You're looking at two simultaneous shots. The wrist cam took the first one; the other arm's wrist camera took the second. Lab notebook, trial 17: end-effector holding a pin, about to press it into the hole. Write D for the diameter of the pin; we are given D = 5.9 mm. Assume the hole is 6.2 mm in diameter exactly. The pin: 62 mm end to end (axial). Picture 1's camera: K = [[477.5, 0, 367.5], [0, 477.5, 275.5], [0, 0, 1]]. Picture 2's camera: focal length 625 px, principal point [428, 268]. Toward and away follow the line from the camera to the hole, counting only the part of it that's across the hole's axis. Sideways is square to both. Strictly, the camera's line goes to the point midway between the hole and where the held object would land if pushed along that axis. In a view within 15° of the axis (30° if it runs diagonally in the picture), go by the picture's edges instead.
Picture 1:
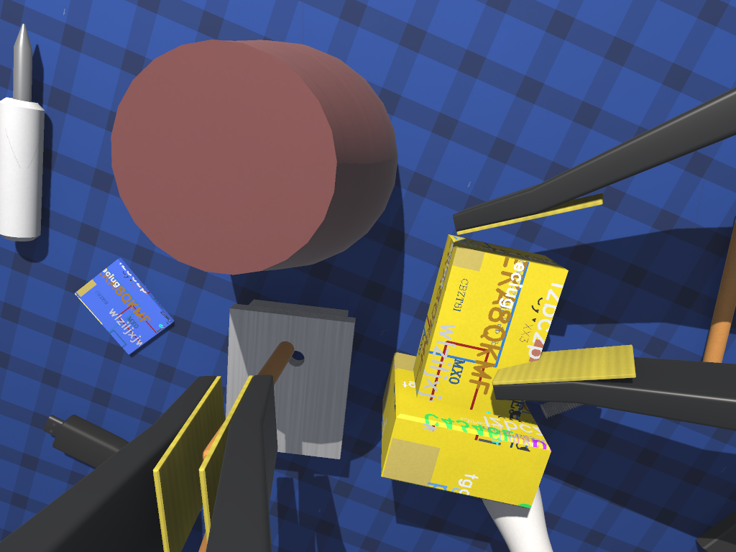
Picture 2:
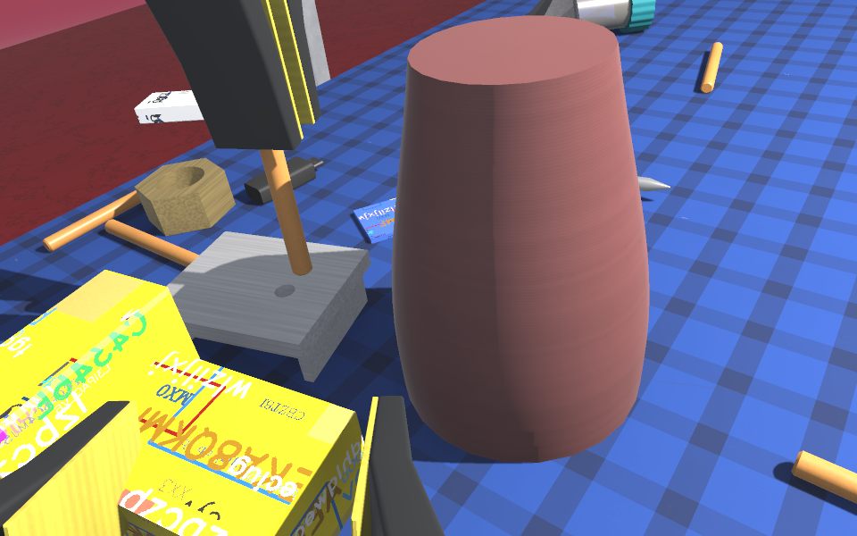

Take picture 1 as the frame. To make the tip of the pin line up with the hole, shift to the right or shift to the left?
right
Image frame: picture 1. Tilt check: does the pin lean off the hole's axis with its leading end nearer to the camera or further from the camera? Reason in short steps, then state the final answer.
If it were straight, the pin would be seen about 26° from end-on
It's seen about 29° from end-on
Its back end leans 29 - 26 = 3° further from the camera, so its leading end points nearer to the camera
So: nearer
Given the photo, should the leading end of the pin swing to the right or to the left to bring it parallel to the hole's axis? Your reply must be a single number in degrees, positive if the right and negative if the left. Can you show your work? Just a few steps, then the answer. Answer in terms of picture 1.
Leading end at [286, 348]
10 mm back along its center line: [278, 361]
If it were straight, that would be at [280, 360]
The difference has a component of 1.5 px to the left
At about 3.08 px/mm, that's 1.5 / 3.08 = 0.5 mm
Its back end leans asin(0.5 / 10) = 3° that way, so its leading end points to the right
So: -3
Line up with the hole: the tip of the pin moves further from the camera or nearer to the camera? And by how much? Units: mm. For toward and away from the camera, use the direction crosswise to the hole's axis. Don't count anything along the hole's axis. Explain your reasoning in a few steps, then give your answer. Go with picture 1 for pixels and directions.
Picture 1: leading end at [286, 348], hole at [296, 358]
Picture 2: leading end at [302, 271], hole at [284, 290]
Let g be the gap along the axis, d the offset away from picture 1's camera, and s the offset to the right in picture 1
s ≈ -4.7 mm
In picture 1 it looks -1.9 mm out along the axis: 0.44 g + 0.9 d + 0.03 s = -1.9
In picture 2 it looks 4.0 mm out along the axis: 0.81 g + 0.51 d - 0.28 s = 4.0
Solving: g = 6.6 mm, d = -5.2 mm
So: further, 5.2 mm
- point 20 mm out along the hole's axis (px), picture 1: [284, 384]
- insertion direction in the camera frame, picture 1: [0.04, -0.25, 0.97]
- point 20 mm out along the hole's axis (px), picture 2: [267, 235]
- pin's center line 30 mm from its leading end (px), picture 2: [278, 177]
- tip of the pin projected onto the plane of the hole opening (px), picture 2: [307, 288]
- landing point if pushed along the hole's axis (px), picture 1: [290, 341]
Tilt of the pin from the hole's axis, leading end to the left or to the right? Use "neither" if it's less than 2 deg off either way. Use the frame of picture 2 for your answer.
neither
